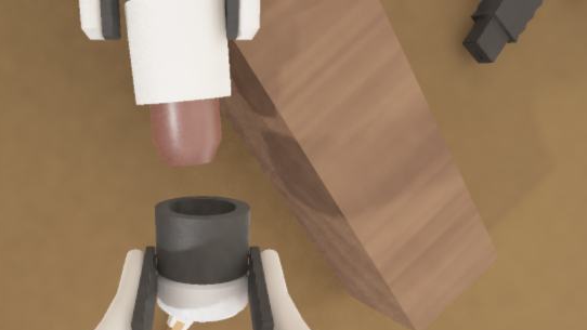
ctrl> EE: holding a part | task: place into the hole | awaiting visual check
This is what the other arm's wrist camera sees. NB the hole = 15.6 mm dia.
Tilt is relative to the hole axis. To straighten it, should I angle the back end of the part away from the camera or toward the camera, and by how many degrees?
Toward the camera, 2 degrees

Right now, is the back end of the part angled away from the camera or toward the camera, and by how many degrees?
Away from the camera, 2 degrees

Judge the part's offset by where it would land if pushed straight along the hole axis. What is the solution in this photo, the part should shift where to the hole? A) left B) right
B

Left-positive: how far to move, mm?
-2.8 mm

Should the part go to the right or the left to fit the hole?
It should go to the right.

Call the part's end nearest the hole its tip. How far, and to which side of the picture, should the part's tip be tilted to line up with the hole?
5° to the left

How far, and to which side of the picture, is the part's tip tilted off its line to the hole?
5° to the right

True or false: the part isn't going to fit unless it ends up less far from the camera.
True

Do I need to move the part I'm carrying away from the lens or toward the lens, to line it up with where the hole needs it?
I need to move it toward the lens.

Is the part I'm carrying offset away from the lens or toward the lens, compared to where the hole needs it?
It's offset away from the lens.
